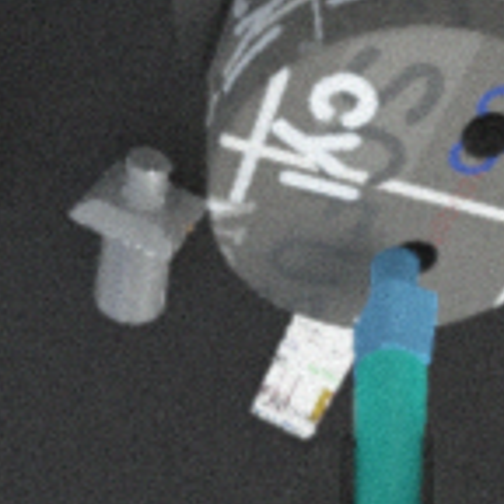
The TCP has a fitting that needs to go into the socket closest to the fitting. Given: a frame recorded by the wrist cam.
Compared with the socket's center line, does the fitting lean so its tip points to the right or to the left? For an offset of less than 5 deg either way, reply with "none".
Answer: right
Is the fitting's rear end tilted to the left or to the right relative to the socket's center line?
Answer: left
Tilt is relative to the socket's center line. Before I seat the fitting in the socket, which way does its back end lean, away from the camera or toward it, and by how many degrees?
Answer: Toward the camera, by 5 degrees.
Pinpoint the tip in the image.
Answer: [395, 264]
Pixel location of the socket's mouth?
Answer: [413, 258]
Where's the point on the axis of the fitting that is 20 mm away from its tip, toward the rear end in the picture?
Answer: [392, 348]
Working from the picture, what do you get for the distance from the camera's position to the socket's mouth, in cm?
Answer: 16.1 cm
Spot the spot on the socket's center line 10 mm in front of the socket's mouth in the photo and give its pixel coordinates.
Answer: [420, 301]
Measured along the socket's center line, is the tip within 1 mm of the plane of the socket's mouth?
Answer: yes
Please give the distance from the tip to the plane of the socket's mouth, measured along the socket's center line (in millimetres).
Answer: 0.7 mm
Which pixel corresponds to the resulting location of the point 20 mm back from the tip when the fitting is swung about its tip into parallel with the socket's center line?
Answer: [408, 353]
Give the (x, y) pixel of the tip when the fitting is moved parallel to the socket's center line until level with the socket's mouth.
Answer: [395, 261]
